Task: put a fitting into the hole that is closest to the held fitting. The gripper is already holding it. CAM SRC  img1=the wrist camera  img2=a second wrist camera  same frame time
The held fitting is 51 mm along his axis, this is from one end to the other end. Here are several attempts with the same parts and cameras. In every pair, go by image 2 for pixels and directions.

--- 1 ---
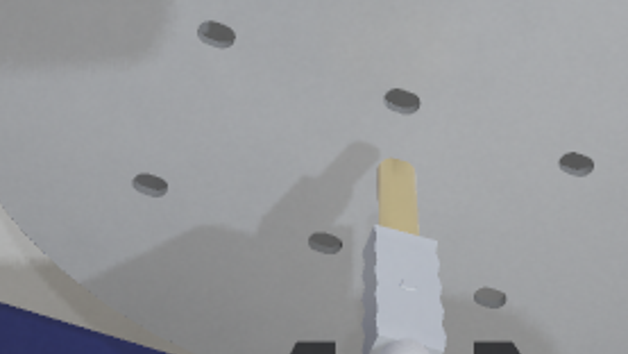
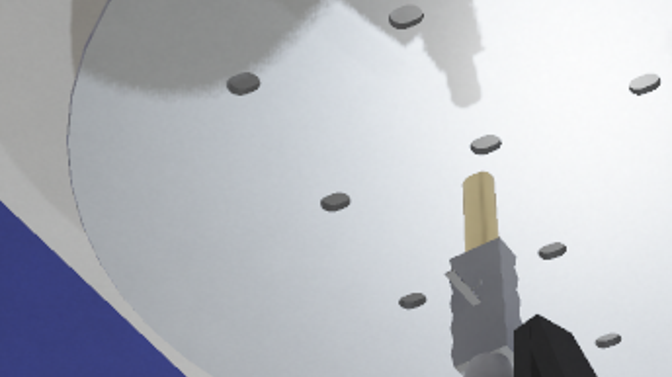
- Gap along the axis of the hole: 1.08 cm

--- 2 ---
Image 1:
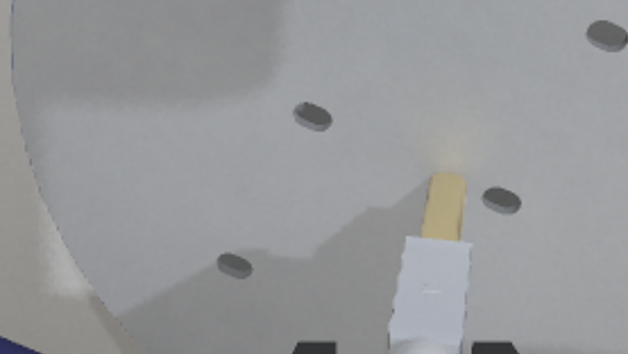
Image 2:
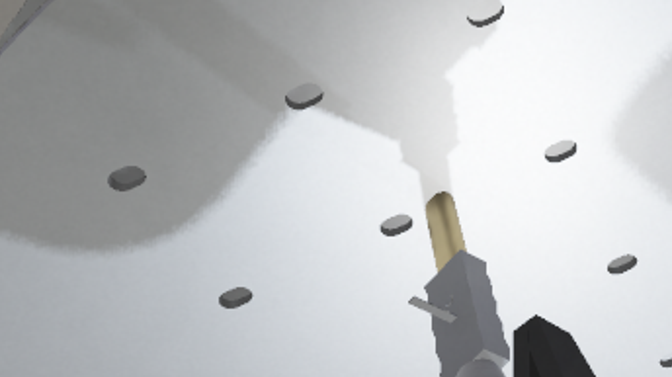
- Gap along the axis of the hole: 0.03 cm

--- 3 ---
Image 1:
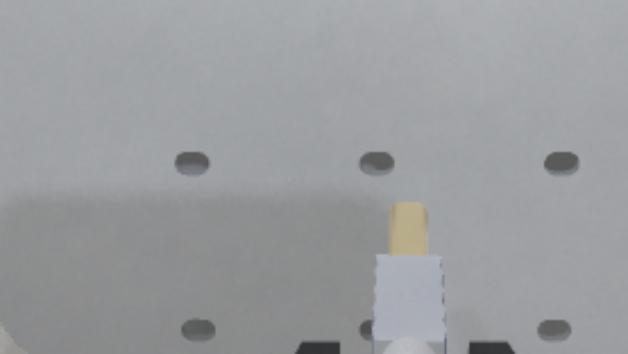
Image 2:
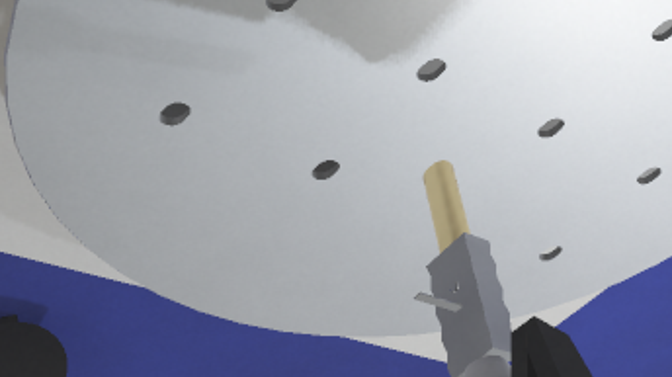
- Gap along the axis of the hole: 1.66 cm

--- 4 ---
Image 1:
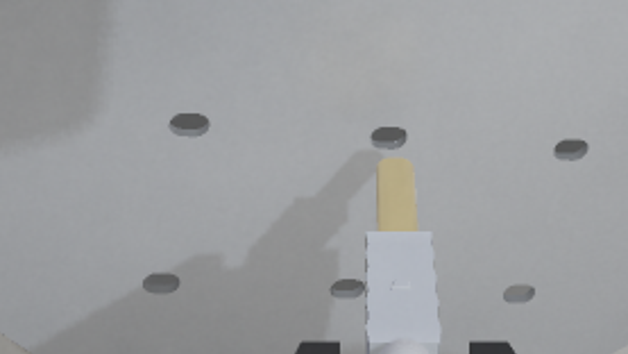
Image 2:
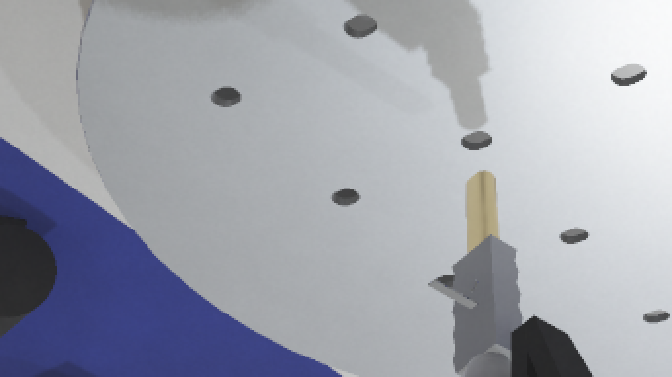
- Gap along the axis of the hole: 0.76 cm
